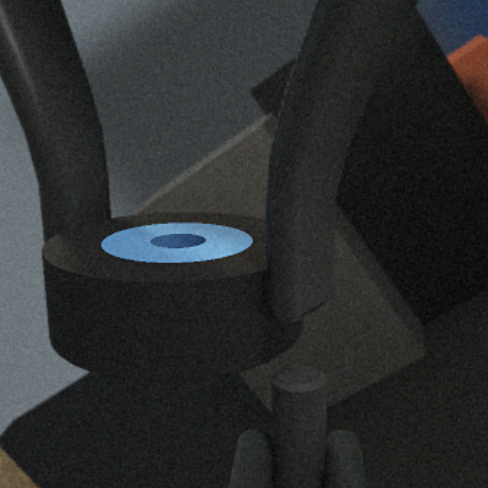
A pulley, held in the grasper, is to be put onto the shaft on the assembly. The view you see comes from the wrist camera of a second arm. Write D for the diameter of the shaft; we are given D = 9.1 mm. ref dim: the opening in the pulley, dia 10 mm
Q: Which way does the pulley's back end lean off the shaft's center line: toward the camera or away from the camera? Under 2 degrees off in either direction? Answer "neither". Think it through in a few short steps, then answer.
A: Leading end at (181, 326)
10 mm back along its center line: (179, 275)
If it were straight, that would be at (179, 275)
The difference has a component of 0.3 px toward the camera
At about 1.68 px/mm, that's 0.3 / 1.68 = 0.2 mm
Its back end leans asin(0.2 / 10) = 1° that way, so its leading end points away from the camera
So: neither
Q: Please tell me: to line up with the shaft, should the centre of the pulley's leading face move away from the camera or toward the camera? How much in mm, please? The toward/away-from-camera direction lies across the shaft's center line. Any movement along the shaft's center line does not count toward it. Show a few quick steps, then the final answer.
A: Leading end at (181, 326), shaft at (299, 374)
Gap along the axis ≈ 1.9 mm
Pushed straight on, it lands at (181, 335)
Its miss has a component of 42.1 px away from the camera
Scale that way ≈ 2.33 px/mm
Offset = 42.1 / 2.33 = 18.1 mm
So: 18.1 mm toward
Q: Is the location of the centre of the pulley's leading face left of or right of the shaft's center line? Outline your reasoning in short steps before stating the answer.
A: Leading end at (181, 326), shaft at (299, 374)
Gap along the axis ≈ 1.9 mm
Pushed straight on, it lands at (181, 335)
Its miss has a component of 116.5 px left
Scale that way ≈ 5.68 px/mm
Offset = 116.5 / 5.68 = 20.5 mm
So: left
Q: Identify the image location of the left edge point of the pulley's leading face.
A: (54, 329)
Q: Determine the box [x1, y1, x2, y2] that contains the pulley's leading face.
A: [50, 285, 302, 384]
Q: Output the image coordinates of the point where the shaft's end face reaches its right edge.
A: (320, 373)
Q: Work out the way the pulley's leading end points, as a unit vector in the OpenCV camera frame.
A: [-0.02, 0.96, 0.27]
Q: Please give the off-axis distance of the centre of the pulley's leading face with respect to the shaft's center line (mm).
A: 27.3
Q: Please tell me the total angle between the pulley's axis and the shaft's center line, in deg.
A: 1
